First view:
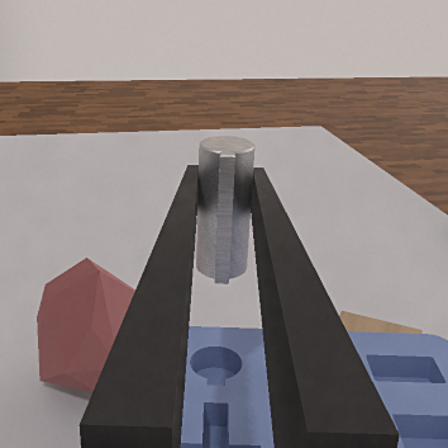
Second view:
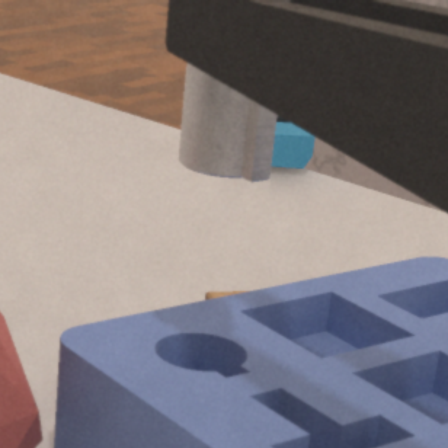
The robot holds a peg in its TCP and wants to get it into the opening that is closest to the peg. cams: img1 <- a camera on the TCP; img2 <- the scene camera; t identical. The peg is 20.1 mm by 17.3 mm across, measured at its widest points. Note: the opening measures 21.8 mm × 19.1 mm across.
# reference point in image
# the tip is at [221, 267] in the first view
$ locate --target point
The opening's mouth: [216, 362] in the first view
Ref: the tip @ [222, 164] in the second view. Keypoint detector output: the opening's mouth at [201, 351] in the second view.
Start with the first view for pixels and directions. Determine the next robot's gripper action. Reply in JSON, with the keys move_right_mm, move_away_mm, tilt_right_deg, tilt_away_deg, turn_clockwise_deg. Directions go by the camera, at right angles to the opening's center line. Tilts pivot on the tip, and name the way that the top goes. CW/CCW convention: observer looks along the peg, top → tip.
{"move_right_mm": -0.3, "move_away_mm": 0.4, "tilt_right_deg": 0, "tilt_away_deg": 0, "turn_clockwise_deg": 0}
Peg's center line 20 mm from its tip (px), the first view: [223, 212]
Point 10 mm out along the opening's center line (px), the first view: [217, 339]
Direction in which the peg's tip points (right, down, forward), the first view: [-0.04, 0.92, 0.38]
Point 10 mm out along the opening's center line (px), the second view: [205, 306]
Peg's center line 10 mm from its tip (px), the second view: [228, 114]
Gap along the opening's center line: 39.7 mm
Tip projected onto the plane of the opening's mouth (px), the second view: [203, 352]
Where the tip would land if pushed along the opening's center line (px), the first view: [217, 363]
